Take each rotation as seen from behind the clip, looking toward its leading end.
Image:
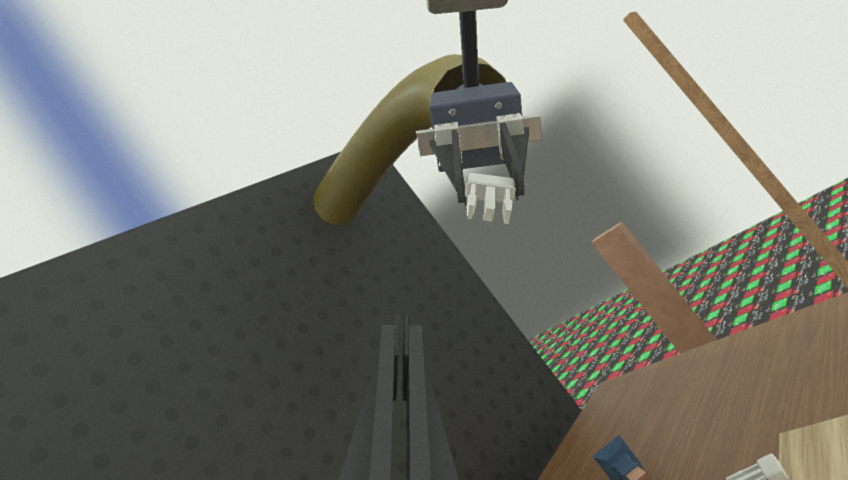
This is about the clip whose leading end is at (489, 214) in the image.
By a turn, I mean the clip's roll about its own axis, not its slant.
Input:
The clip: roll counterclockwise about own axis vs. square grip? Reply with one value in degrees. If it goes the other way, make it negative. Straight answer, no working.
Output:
14
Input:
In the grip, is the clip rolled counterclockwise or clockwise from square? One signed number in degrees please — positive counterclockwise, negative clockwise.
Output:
14
